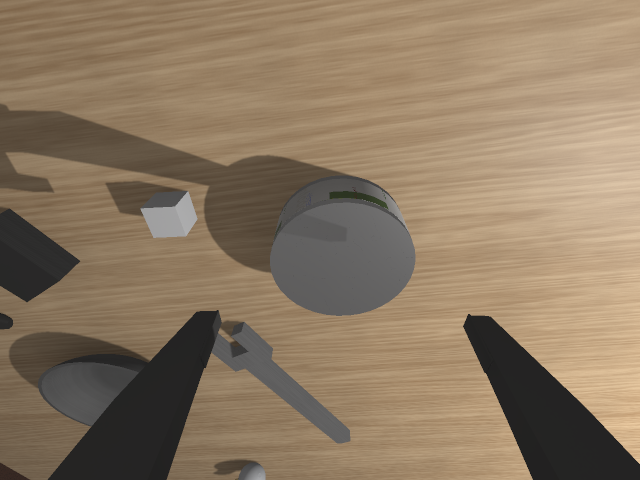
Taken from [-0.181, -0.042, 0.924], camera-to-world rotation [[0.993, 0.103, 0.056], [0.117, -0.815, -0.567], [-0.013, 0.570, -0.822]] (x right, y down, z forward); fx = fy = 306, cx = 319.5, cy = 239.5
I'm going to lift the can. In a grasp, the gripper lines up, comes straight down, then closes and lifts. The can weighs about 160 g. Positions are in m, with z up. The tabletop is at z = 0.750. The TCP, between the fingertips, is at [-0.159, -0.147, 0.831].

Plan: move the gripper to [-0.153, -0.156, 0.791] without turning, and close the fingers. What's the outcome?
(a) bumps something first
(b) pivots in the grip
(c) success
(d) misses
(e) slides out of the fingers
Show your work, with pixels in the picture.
Open fingertips: [251, 274] and [443, 277]
Their height above the table: 0.041 m
Way in: clear.
Between the pads: nothing. They close 0.006 m short of it.
Answer: d

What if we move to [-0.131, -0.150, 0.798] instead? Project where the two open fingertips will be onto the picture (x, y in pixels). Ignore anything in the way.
[290, 277] and [490, 280]
